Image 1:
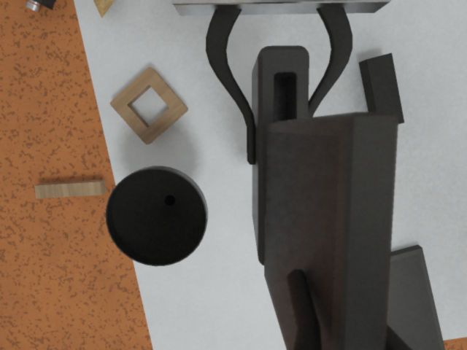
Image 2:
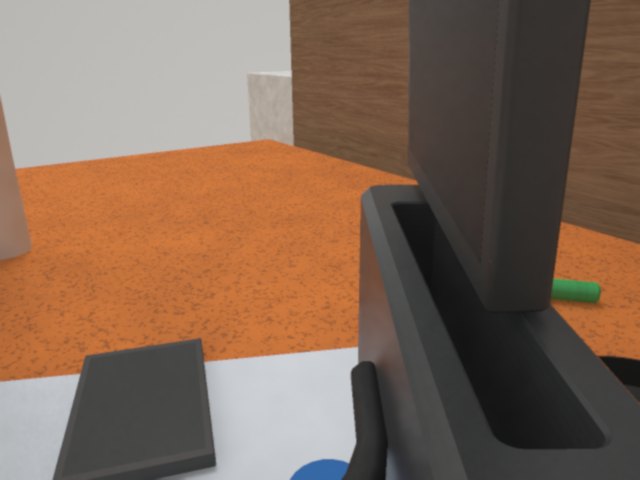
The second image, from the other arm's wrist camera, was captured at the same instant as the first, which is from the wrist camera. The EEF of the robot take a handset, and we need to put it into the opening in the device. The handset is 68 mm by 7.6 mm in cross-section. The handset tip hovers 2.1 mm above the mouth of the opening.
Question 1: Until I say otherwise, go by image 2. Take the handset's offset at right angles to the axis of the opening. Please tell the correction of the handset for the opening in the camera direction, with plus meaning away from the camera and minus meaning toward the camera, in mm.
-20.2 mm
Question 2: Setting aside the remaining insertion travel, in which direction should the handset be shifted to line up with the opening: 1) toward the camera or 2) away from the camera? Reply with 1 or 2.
1
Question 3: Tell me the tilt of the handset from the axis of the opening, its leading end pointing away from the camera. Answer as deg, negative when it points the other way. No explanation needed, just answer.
3
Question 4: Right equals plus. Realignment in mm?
0.6 mm
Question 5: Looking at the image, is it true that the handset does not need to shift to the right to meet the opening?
No
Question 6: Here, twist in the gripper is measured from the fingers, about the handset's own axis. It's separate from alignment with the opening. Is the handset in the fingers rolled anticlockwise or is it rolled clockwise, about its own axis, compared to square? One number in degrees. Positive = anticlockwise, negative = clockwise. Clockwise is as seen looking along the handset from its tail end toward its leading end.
-1
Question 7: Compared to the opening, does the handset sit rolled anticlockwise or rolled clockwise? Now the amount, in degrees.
Clockwise, 1°
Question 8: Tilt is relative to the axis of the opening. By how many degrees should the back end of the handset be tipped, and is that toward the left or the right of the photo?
2°, toward the right.
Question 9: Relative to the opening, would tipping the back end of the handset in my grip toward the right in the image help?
Yes
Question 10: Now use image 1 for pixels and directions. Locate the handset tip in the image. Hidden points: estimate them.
(273, 201)
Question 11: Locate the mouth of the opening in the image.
(284, 156)
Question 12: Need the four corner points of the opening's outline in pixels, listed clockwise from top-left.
(274, 72), (296, 72), (294, 233), (273, 233)
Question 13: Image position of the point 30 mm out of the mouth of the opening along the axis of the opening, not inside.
(295, 166)
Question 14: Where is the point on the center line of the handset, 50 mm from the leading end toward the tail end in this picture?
(297, 234)
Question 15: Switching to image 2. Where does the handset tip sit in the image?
(454, 214)
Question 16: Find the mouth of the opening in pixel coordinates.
(453, 269)
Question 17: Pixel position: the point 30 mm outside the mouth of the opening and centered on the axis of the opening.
(473, 47)
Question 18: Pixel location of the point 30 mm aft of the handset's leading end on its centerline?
(463, 33)
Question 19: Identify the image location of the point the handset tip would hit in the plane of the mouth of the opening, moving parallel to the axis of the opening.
(453, 225)
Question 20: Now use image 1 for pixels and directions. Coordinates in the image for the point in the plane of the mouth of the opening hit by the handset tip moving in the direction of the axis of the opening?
(273, 200)
